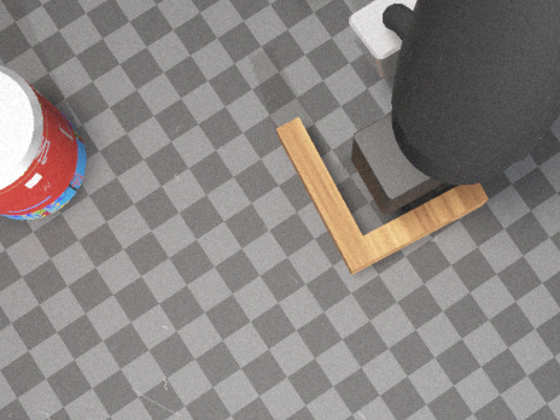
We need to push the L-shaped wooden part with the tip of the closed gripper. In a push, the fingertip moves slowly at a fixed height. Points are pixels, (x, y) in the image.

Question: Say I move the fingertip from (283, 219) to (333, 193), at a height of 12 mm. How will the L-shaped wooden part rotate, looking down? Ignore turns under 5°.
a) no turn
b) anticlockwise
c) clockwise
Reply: c
